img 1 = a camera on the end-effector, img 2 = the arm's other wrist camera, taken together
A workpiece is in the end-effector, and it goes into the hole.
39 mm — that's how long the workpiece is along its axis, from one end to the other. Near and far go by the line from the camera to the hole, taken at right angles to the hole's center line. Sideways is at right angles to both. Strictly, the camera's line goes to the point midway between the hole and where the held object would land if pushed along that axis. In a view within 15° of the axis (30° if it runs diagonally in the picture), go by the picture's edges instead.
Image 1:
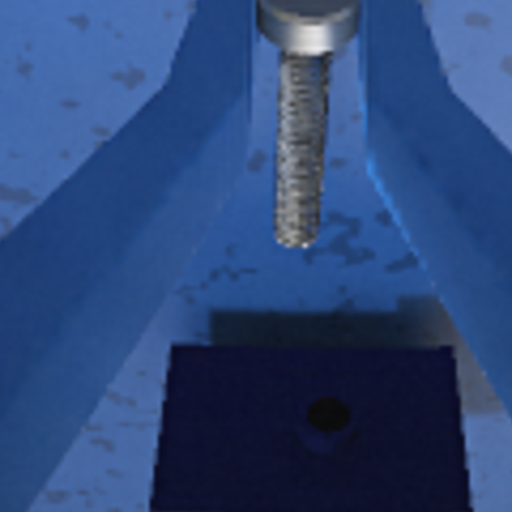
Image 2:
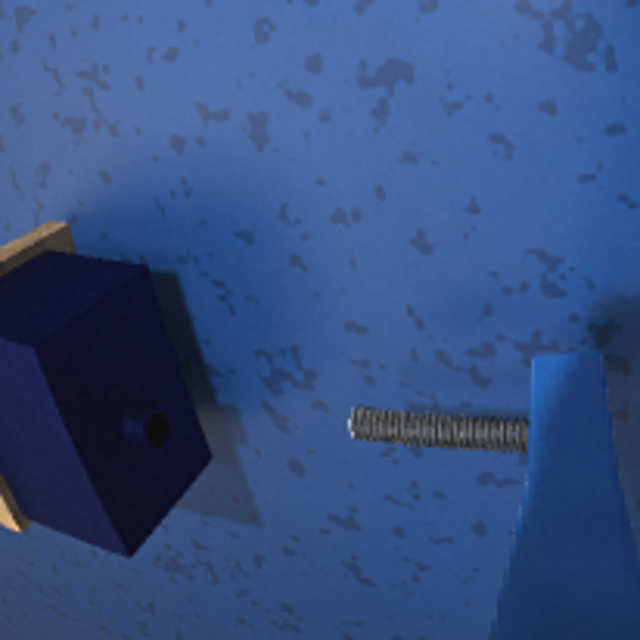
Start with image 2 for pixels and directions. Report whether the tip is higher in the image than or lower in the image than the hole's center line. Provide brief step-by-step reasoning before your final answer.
Tip at [355, 422], hole at [158, 430]
Gap along the axis ≈ 37.1 mm
Pushed straight in, it lands at [164, 392]
Its miss has a component of 38.3 px up in the image
Scale that way ≈ 5.31 px/mm
Offset = 38.3 / 5.31 = 7.2 mm
=> Higher
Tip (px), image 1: [295, 232]
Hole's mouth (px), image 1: [328, 414]
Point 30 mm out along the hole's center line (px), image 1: [335, 294]
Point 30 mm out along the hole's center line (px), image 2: [311, 459]
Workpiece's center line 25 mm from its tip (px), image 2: [514, 434]
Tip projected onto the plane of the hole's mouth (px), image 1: [293, 388]

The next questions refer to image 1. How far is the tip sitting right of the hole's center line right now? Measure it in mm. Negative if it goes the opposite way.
-5.4

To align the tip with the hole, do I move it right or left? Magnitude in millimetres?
Right, 5.4 mm
